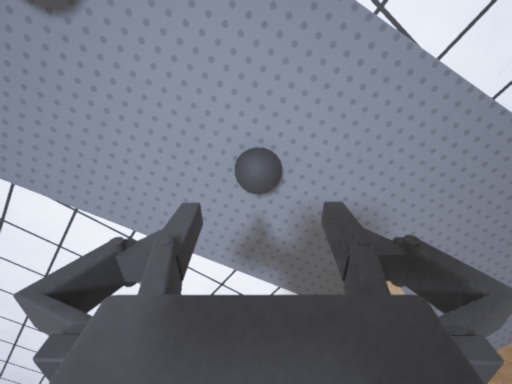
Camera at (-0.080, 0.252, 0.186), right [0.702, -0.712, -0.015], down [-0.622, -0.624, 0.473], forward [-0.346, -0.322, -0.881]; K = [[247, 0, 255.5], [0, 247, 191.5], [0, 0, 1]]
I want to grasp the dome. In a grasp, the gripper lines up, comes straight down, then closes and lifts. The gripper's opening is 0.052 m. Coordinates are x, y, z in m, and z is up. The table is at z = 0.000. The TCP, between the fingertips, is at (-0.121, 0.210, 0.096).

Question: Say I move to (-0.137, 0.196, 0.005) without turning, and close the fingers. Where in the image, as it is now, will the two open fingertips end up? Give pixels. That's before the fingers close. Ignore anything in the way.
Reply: (226, 173) and (291, 172)

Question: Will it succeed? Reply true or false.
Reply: true
